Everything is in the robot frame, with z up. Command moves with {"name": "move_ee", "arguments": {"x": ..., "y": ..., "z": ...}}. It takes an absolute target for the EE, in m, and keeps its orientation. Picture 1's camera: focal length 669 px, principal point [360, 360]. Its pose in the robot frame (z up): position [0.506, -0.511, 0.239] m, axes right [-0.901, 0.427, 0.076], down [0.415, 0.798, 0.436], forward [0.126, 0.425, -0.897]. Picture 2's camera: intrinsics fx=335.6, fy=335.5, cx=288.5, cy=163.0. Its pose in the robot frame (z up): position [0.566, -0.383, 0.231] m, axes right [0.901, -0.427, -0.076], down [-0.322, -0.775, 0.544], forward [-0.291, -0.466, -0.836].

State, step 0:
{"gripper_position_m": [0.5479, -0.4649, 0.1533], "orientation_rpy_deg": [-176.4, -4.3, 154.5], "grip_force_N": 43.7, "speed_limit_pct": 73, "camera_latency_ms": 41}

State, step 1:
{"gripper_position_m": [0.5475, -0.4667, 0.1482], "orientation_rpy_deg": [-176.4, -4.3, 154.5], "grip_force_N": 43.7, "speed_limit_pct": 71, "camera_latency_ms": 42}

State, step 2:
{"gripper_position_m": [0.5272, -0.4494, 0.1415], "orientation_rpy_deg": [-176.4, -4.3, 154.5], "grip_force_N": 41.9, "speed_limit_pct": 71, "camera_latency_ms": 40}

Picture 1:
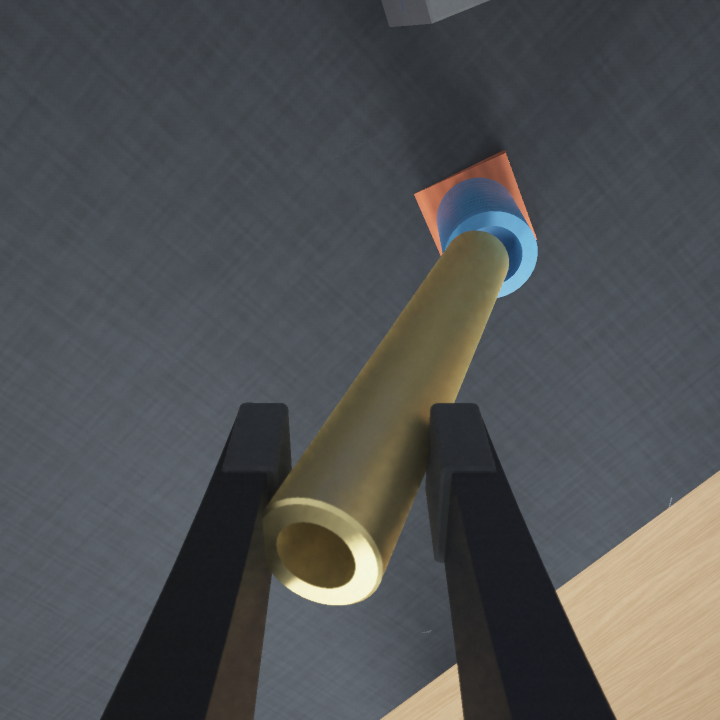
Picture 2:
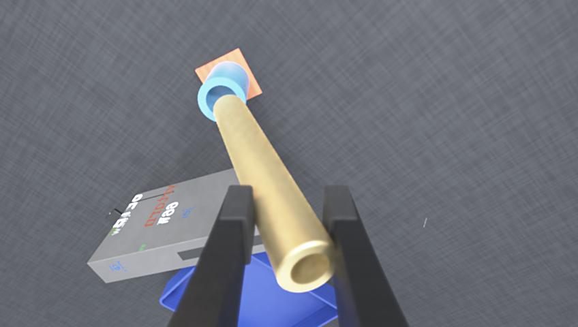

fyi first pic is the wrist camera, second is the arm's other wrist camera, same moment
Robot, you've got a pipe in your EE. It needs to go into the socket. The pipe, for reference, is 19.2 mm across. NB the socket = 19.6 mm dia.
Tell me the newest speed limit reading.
71%
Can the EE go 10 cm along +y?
{"name": "move_ee", "arguments": {"x": 0.5272, "y": -0.3494, "z": 0.1415}}
